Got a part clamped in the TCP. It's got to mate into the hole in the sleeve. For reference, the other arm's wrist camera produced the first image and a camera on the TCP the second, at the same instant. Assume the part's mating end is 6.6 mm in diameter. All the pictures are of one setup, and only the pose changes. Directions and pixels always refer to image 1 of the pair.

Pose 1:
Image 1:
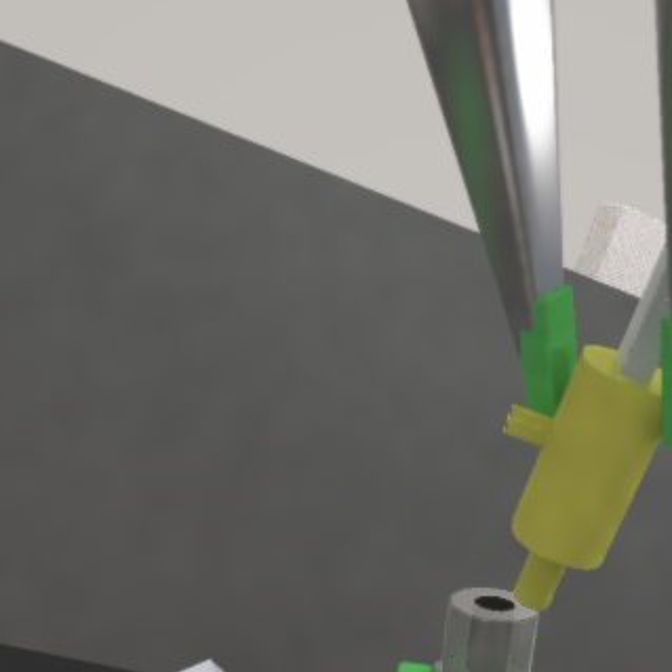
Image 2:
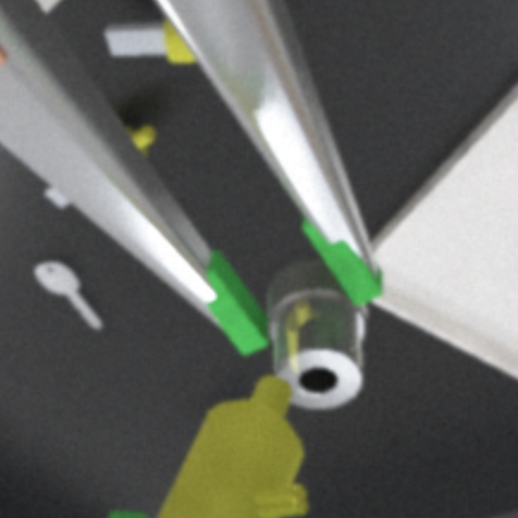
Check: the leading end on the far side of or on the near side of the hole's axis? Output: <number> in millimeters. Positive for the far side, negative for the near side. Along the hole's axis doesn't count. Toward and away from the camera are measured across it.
-5.1
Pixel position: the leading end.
[530, 599]

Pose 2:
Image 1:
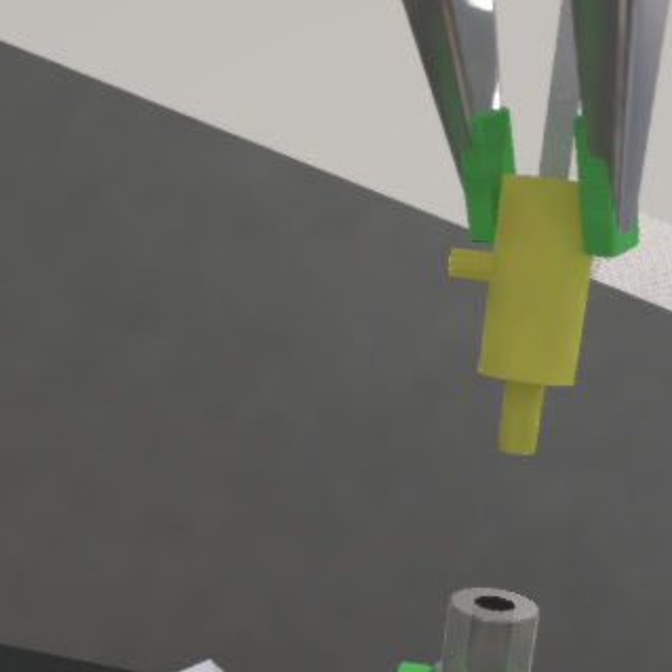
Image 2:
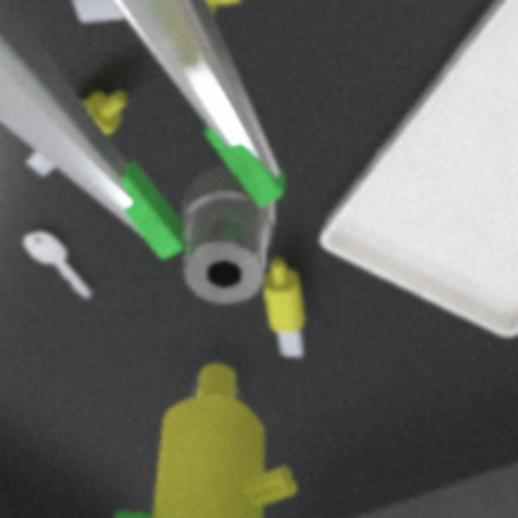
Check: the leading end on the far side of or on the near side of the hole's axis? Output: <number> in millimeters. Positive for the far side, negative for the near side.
0.0
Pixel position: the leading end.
[515, 450]

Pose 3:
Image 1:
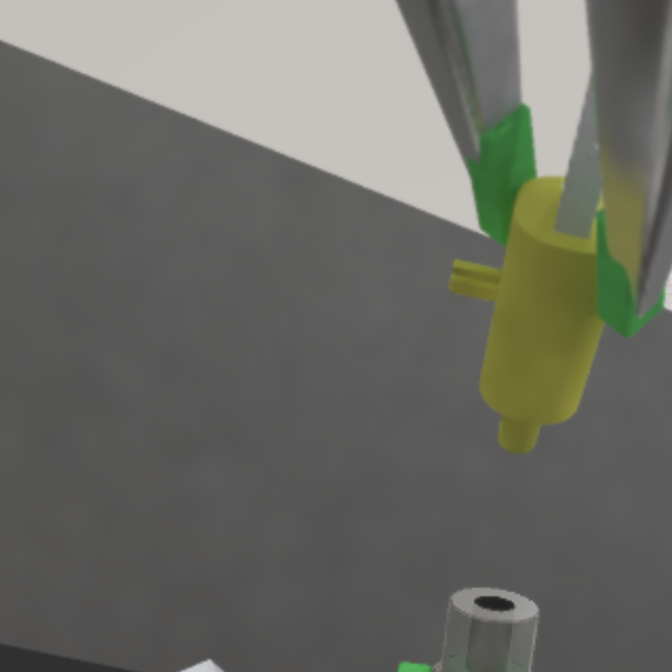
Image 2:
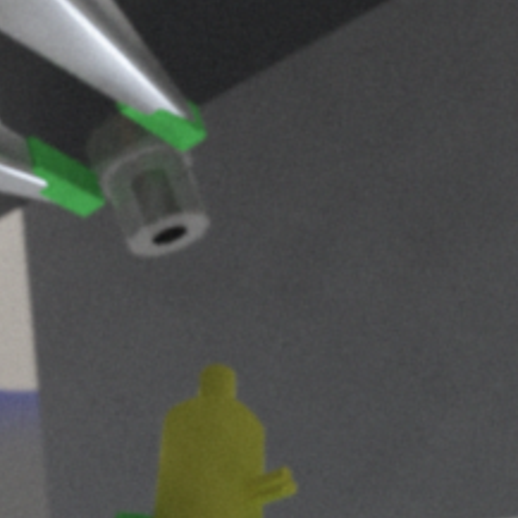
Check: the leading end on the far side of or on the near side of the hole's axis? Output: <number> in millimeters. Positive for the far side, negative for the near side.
-2.6
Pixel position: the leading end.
[516, 440]
